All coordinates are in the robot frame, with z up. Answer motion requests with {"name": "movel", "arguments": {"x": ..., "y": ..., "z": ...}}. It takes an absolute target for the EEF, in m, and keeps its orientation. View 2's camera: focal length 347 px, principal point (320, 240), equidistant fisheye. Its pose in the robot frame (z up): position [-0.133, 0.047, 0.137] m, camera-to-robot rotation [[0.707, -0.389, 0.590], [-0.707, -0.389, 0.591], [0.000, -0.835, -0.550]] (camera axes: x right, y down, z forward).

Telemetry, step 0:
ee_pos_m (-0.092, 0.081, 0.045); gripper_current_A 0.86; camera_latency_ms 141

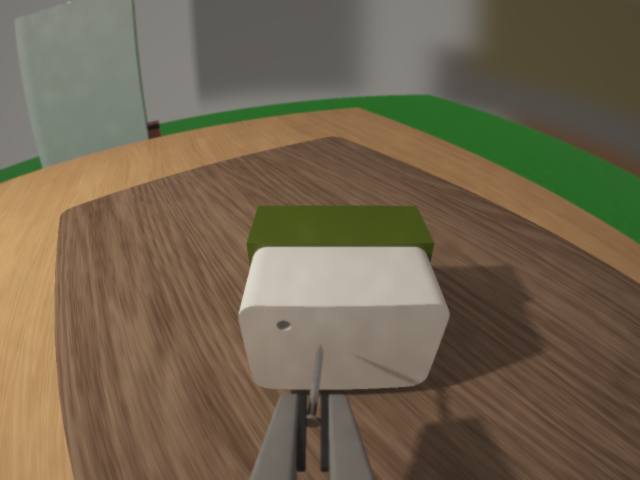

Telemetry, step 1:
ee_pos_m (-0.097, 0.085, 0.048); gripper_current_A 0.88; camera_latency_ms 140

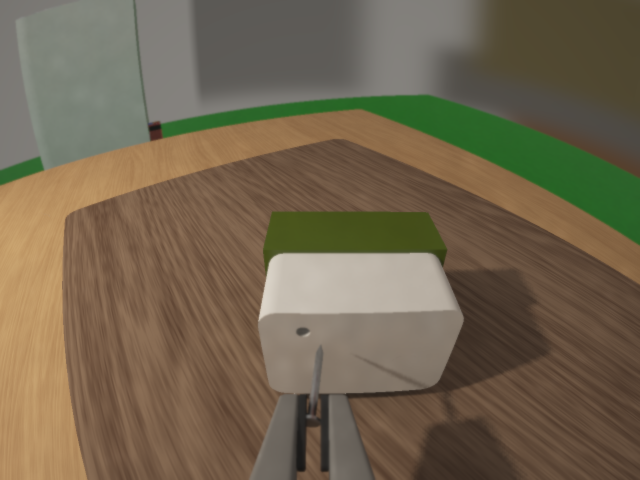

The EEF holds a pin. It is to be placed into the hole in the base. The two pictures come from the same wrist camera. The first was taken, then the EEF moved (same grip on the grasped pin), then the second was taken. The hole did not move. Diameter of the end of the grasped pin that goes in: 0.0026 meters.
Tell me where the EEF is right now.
(-0.097, 0.085, 0.048)
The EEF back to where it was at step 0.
{"name": "movel", "arguments": {"x": -0.092, "y": 0.081, "z": 0.045}}
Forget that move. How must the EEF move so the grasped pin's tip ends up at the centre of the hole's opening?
{"name": "movel", "arguments": {"x": -0.099, "y": 0.091, "z": 0.051}}
